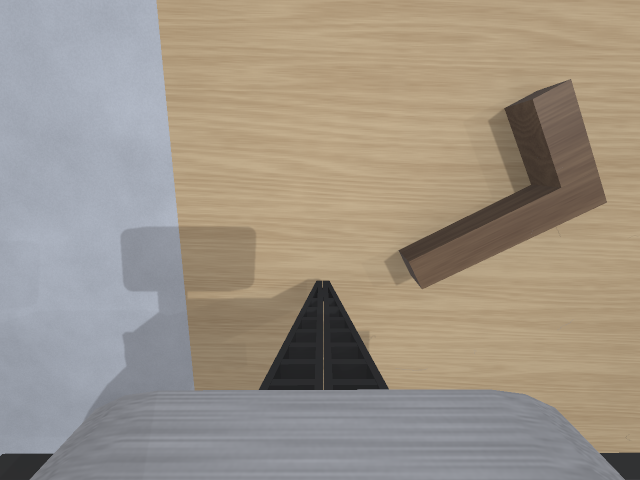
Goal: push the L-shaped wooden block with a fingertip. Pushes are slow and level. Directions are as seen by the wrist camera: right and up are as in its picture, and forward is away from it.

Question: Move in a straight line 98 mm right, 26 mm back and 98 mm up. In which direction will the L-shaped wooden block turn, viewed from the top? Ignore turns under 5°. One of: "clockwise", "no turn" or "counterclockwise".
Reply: clockwise

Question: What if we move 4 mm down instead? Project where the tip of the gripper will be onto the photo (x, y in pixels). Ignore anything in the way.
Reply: (322, 302)
